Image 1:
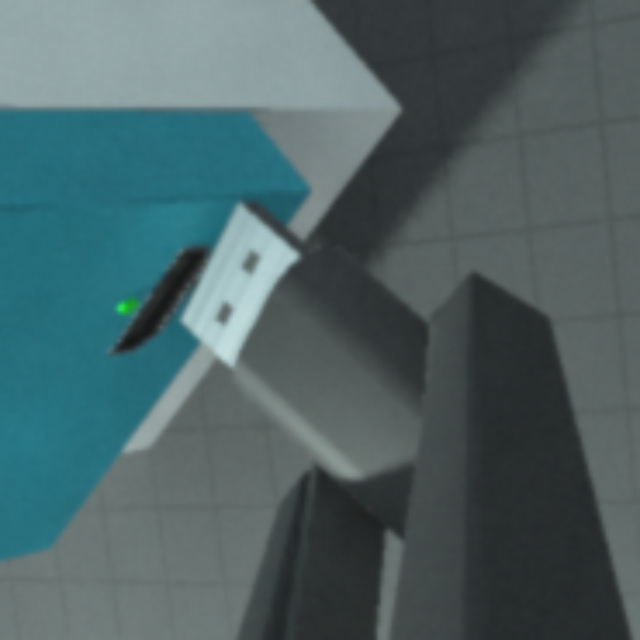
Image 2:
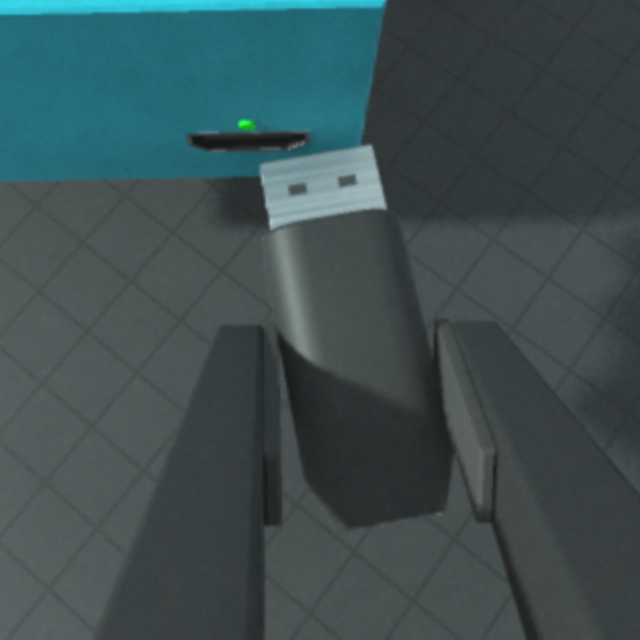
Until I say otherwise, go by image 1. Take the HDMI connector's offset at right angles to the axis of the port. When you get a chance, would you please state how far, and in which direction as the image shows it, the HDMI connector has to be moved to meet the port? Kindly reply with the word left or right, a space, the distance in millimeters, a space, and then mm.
left 7.0 mm
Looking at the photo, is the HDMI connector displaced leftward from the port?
No
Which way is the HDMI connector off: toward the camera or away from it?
Toward the camera, 4.4 mm.
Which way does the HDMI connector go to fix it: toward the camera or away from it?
Away from the camera, 4.4 mm.
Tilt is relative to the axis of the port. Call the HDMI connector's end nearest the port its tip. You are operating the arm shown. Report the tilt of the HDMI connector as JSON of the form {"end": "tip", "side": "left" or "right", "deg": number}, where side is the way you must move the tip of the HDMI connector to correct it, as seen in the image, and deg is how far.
{"end": "tip", "side": "right", "deg": 9}
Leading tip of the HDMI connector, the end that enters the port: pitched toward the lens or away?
Away
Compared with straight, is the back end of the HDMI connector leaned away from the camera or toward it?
Toward the camera
